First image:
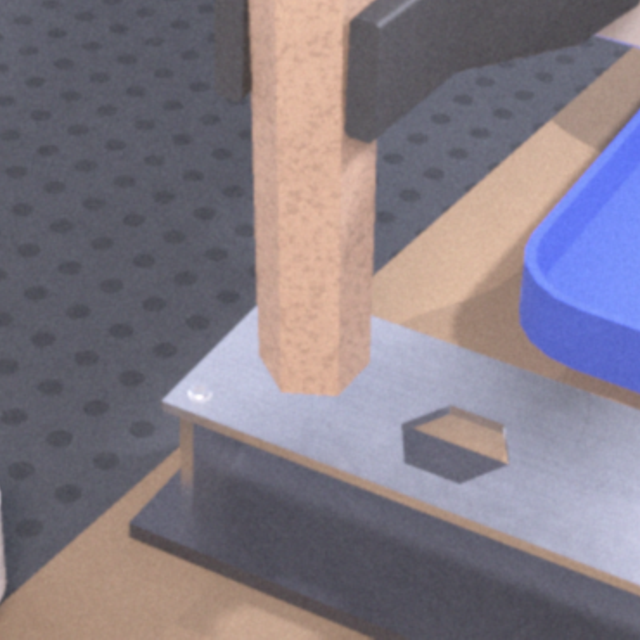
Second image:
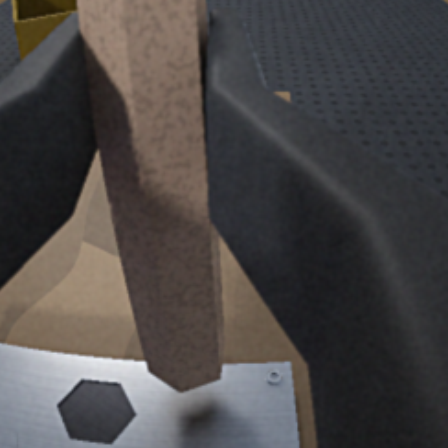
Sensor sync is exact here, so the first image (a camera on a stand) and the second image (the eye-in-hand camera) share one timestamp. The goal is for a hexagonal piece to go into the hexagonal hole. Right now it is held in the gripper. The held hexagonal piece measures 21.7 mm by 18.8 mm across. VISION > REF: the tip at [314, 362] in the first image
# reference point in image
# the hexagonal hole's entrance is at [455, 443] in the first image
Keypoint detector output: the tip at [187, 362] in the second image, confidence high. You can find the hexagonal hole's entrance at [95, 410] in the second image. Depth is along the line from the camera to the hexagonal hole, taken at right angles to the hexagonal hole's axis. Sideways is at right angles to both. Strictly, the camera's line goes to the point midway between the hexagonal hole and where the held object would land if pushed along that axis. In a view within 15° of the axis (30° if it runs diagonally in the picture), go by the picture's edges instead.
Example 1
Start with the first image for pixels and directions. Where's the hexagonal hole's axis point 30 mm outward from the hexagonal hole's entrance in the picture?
[466, 323]

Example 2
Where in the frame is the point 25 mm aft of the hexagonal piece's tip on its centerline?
[314, 270]

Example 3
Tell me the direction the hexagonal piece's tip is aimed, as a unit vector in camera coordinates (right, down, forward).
[-0.04, 0.73, 0.68]

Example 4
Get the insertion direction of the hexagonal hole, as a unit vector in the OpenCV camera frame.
[-0.06, 0.82, 0.57]

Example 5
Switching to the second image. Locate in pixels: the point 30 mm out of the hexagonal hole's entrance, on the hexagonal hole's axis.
[70, 367]

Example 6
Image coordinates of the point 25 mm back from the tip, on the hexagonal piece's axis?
[178, 302]

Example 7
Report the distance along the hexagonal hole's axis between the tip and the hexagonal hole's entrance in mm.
16.6 mm

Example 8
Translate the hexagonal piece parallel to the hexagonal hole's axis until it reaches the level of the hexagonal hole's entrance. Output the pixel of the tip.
[190, 386]

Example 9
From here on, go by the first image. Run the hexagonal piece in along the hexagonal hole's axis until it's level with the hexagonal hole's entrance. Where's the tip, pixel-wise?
[311, 428]

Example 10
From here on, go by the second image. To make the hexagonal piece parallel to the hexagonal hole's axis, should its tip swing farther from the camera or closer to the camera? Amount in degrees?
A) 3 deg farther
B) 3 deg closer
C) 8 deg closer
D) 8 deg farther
D

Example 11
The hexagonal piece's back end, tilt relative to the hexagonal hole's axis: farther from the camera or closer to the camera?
farther

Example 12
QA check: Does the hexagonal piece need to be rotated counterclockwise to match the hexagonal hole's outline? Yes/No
No

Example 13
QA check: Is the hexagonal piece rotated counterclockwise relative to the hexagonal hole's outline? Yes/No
Yes

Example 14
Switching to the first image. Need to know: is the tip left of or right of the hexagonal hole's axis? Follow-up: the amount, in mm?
28.7 mm left
